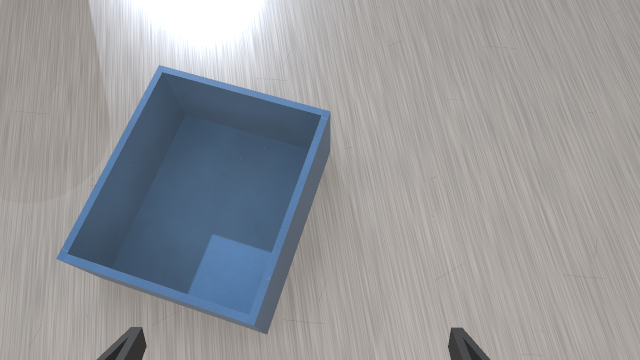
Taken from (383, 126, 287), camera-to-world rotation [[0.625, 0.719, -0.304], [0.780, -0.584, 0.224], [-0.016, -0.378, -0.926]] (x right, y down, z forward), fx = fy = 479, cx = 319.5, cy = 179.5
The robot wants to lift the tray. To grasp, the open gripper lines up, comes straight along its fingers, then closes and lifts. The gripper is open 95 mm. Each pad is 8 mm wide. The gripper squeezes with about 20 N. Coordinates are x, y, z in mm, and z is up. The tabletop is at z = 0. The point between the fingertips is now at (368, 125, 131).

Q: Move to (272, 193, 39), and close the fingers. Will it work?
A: Yes.
